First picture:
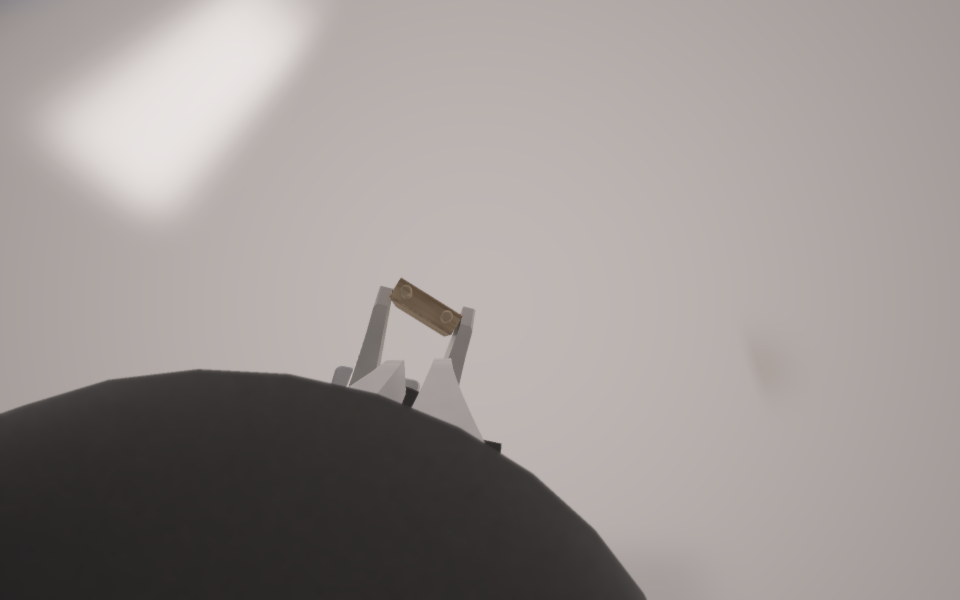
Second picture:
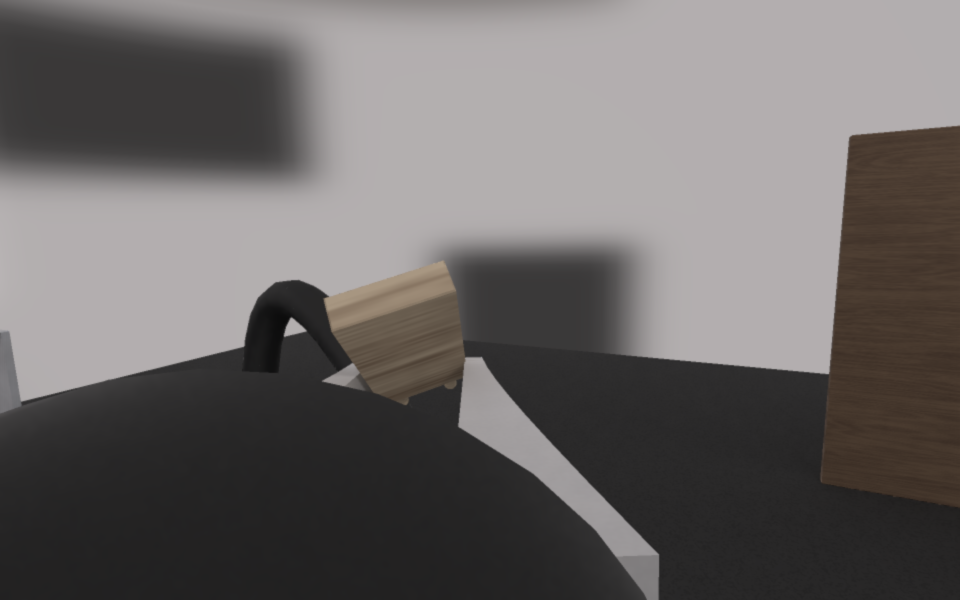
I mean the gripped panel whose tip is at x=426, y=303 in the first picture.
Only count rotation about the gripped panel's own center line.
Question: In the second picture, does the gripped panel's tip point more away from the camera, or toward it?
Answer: Away

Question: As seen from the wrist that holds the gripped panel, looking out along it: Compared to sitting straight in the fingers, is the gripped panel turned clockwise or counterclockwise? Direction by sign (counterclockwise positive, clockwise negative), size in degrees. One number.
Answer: 18

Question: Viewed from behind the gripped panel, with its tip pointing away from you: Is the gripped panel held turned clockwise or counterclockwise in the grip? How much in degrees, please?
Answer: 18 deg counterclockwise
